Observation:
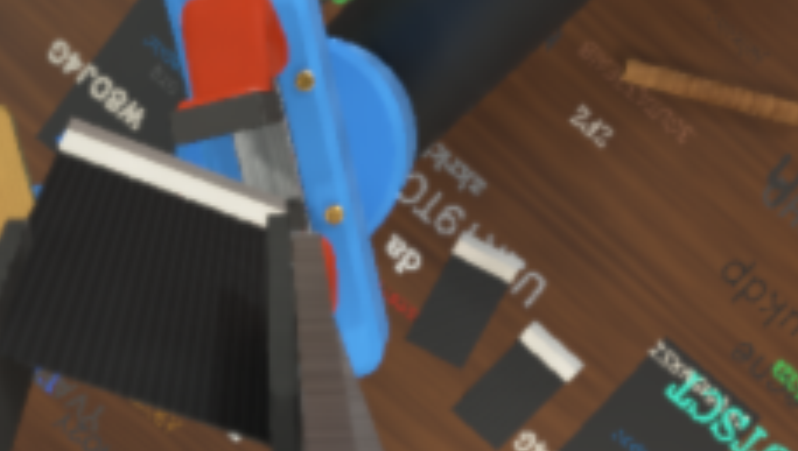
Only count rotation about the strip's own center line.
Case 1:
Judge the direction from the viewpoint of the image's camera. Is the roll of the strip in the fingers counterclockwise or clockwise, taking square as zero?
Clockwise
